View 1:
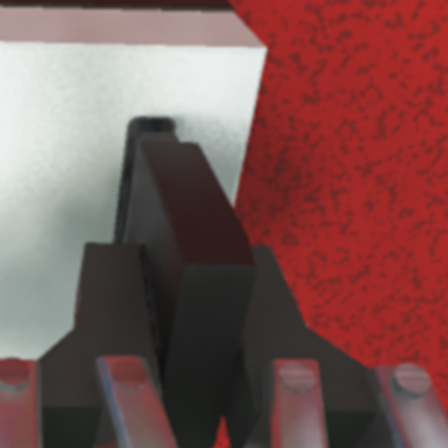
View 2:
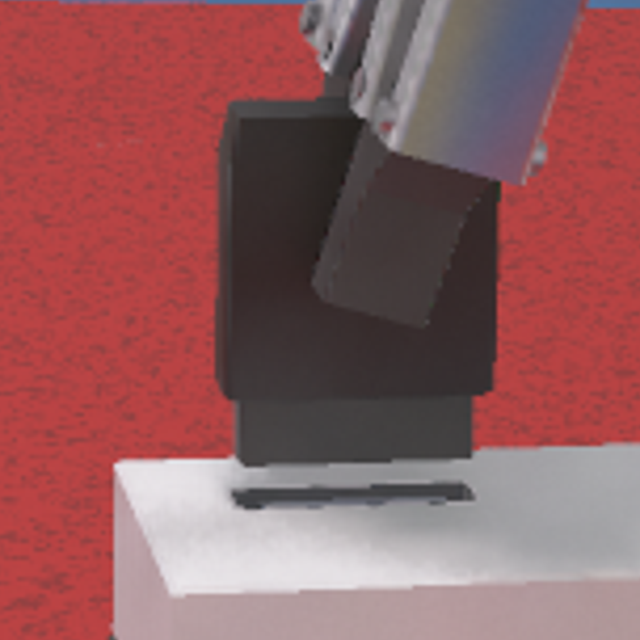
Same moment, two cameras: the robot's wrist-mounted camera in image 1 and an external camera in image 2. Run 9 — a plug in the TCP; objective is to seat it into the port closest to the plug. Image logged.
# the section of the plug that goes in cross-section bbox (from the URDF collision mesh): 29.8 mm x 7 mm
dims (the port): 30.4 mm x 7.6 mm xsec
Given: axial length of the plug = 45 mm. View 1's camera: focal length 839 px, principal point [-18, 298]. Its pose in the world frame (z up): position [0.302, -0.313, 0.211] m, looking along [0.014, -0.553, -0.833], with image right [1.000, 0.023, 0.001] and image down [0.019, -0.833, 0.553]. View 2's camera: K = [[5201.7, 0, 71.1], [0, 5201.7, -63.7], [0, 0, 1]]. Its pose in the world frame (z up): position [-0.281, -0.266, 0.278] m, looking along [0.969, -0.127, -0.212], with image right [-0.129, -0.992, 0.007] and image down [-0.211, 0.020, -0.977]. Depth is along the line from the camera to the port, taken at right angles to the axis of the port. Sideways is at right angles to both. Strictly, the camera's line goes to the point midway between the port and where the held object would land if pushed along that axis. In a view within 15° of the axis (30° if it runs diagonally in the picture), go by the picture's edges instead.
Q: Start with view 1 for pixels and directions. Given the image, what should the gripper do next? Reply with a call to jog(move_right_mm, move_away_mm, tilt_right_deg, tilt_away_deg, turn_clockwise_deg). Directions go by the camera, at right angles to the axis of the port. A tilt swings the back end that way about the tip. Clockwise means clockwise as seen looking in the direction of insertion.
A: jog(-0.2, 0.0, 0, 0, 0)
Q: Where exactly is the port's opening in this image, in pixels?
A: [141, 196]
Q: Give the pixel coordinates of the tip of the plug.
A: [147, 209]
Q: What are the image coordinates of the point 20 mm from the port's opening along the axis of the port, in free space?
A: [160, 251]
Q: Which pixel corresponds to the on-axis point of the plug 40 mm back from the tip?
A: [192, 341]
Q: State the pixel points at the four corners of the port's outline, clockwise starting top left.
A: [131, 118], [174, 119], [151, 266], [112, 266]
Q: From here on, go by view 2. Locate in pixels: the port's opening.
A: [353, 495]
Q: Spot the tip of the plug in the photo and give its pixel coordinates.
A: [352, 455]
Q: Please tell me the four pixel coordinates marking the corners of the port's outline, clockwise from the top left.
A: [228, 490], [465, 482], [478, 501], [238, 509]
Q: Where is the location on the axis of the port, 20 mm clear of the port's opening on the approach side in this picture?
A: [356, 343]
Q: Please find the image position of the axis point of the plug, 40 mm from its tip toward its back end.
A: [359, 146]
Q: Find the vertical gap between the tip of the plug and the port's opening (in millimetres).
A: 5.3 mm
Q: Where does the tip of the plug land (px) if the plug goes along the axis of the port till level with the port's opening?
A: [352, 495]
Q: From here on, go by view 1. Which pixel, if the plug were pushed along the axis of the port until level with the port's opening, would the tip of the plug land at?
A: [142, 196]
